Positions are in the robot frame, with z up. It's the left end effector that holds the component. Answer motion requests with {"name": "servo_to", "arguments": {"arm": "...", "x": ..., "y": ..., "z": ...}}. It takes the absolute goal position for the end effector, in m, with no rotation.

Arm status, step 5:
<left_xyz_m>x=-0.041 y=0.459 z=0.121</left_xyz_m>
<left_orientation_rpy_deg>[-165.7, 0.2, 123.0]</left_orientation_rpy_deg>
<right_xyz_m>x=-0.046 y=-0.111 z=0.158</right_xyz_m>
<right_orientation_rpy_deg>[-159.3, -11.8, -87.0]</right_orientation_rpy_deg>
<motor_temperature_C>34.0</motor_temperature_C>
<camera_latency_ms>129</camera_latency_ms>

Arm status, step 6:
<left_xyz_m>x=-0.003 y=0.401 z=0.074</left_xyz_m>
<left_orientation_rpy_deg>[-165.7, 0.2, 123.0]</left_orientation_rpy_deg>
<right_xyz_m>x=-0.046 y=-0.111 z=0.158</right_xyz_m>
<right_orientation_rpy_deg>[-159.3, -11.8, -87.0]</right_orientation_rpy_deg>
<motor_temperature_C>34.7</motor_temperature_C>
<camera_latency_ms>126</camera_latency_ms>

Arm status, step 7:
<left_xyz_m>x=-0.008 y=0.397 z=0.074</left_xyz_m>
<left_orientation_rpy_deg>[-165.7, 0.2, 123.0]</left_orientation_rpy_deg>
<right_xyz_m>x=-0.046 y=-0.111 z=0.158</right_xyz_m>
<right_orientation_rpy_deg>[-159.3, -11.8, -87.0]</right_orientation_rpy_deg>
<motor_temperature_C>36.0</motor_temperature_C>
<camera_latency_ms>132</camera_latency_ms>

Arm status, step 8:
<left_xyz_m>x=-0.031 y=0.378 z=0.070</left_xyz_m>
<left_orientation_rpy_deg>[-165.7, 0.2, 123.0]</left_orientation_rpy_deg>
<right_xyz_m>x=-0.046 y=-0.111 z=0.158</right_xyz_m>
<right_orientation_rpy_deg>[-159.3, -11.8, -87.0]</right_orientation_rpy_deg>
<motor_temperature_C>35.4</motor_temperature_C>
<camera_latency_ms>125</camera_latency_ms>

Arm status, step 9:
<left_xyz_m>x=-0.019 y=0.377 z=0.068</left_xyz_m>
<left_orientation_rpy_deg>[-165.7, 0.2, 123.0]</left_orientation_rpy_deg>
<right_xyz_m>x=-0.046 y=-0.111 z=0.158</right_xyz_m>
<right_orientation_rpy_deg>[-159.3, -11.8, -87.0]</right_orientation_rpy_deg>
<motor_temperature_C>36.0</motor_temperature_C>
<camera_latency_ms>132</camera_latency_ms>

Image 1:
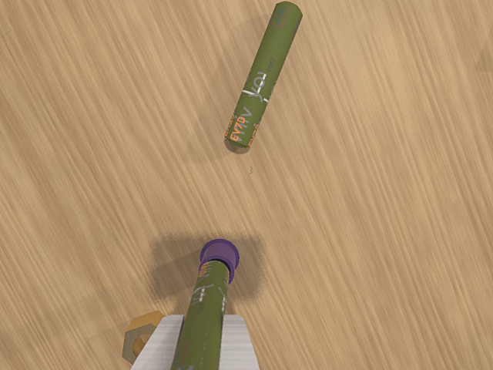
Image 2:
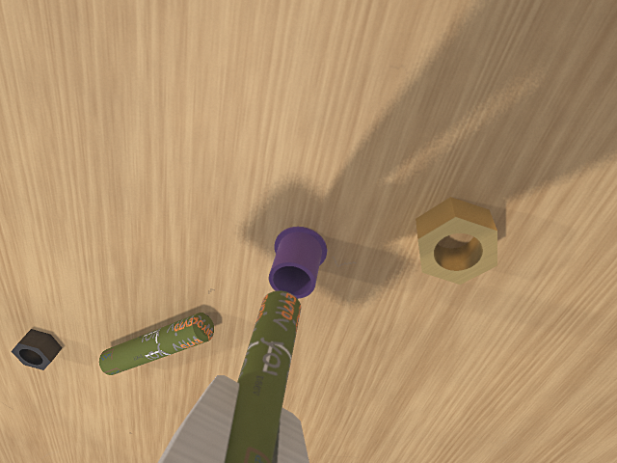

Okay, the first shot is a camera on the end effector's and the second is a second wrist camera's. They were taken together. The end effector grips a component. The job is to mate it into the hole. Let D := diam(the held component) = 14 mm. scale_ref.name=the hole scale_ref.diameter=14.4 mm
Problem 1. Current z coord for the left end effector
0.068 m
